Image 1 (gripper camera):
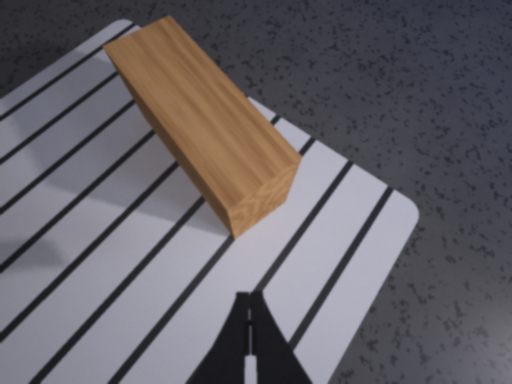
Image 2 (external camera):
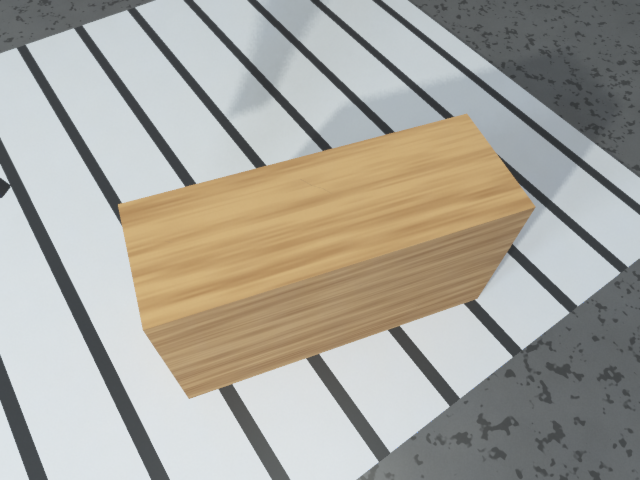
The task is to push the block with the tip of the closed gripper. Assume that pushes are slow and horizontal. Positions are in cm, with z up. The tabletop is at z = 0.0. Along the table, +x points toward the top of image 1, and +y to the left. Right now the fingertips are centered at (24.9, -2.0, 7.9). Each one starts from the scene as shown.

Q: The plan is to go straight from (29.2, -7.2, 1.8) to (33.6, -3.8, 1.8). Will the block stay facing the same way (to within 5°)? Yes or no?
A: Yes

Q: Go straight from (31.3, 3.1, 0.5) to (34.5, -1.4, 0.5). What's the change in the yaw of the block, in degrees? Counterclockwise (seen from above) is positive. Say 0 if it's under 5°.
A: 26

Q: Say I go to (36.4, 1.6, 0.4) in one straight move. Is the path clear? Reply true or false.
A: false

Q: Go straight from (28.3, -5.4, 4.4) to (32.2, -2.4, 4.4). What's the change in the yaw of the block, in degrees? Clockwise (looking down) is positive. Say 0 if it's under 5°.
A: 0

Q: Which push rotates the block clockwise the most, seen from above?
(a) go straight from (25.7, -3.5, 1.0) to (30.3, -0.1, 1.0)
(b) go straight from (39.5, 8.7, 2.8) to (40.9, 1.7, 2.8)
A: (b)

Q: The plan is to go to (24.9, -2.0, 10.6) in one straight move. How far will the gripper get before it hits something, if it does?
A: All the way

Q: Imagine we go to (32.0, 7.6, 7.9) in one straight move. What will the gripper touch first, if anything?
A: Nothing
